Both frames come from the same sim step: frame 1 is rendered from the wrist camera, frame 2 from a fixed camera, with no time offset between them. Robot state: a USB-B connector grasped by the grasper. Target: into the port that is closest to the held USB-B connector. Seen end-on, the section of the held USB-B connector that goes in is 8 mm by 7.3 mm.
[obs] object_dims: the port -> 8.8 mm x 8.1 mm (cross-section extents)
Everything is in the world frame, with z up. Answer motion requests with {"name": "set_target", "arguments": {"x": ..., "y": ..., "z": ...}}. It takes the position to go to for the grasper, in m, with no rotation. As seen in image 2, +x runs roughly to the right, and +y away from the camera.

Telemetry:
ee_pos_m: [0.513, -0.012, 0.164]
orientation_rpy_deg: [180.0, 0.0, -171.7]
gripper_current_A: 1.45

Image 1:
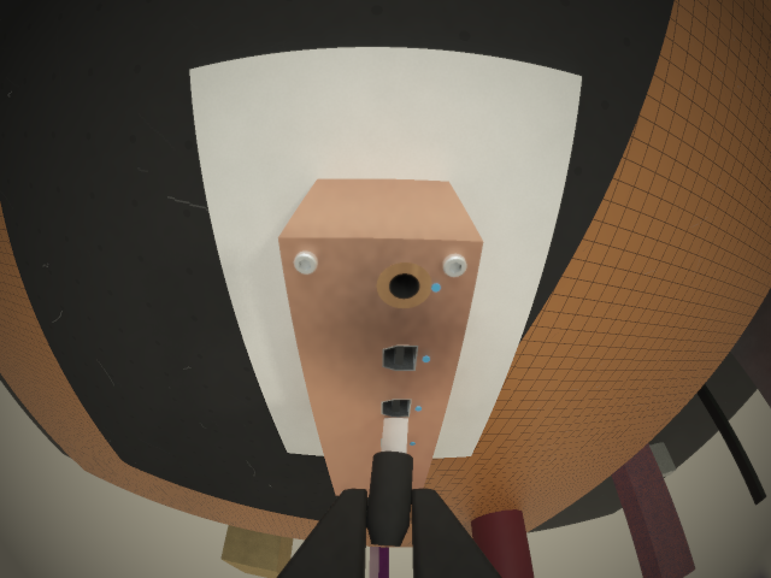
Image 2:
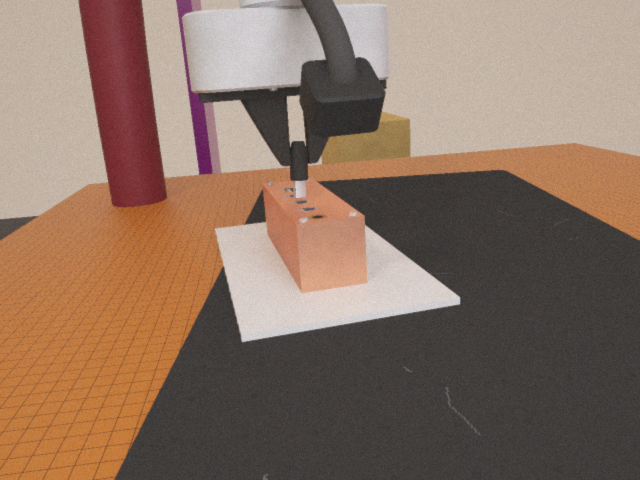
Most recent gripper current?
1.45 A

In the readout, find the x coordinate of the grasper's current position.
0.513
